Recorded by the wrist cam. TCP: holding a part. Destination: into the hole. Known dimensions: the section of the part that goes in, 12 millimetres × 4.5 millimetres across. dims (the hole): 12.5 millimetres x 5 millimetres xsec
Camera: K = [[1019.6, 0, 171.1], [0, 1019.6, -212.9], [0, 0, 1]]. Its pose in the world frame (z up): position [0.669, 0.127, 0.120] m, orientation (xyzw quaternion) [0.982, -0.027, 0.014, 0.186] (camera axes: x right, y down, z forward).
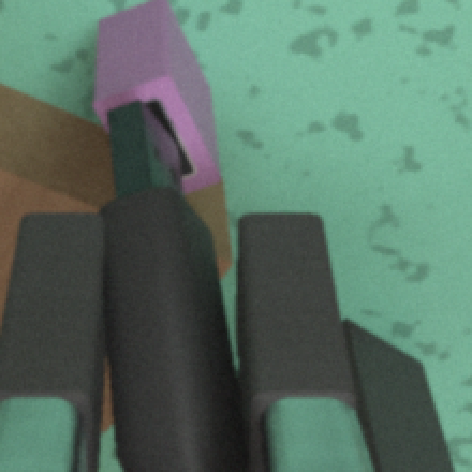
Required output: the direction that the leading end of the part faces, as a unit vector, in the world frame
[-0.09, 0.30, -0.95]
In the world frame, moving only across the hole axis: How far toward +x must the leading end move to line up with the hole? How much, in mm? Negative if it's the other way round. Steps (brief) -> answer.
Move to the right ≈ 2.0 mm, along [1.00, -0.03, 0.00]
Move away from the viewer ≈ 4.3 mm, along [-0.03, -1.00, 0.00]
x: 2.0 × 1.0 + 4.3 × -0.03 = 1.9 mm
Answer: 1.9
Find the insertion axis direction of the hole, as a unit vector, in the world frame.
[0.00, 0.00, -1.00]
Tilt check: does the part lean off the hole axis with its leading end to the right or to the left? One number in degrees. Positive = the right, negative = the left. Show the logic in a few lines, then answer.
Leading end at (142,127)
30 mm back along its center line: (177,395)
If it were straight, that would be at (145,343)
The difference has a component of 30.7 px to the right
At about 10.38 px/mm, that's 30.7 / 10.38 = 3.0 mm
Its rear end leans asin(3.0 / 30) = 6° that way, so its leading end points to the left
Answer: -6
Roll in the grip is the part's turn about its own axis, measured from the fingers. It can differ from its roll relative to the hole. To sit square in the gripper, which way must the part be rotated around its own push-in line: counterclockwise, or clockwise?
It must be rotated clockwise, by 22 degrees.
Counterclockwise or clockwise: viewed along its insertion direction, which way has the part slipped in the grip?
It has slipped counterclockwise in the grip.
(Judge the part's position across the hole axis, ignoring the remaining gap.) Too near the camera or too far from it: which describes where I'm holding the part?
Too near the camera.
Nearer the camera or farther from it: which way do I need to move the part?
Farther from it.
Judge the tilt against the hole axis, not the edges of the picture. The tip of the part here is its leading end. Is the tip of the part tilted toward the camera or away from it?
toward
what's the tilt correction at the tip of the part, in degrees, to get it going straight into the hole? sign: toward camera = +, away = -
-18°
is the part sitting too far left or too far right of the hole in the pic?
too far left
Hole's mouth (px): (158,142)
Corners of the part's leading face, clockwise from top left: (105,109), (140,96), (177,144), (144,156)
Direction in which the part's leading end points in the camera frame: [-0.14, -0.62, 0.77]
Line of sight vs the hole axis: 41°
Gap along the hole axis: 2.3 mm
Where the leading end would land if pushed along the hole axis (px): (142,115)
